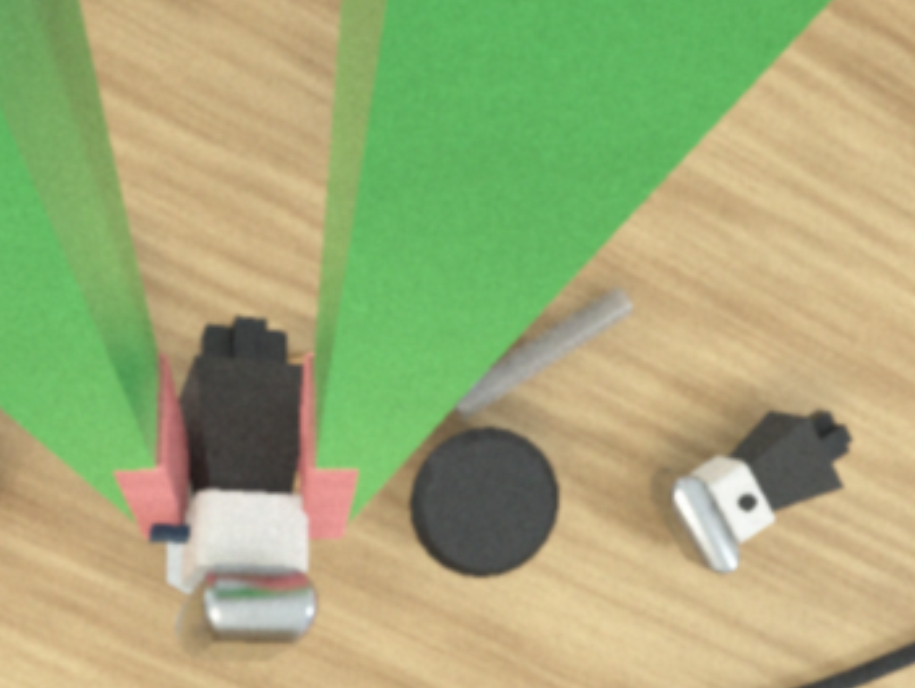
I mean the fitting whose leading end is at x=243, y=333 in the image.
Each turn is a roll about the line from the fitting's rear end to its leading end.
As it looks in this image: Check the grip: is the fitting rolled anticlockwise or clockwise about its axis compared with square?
Clockwise
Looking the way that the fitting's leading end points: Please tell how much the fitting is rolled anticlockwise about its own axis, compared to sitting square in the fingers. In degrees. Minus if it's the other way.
-12
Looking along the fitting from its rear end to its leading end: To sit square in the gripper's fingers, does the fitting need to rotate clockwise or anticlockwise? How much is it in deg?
12° anticlockwise
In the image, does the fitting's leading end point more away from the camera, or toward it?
Away
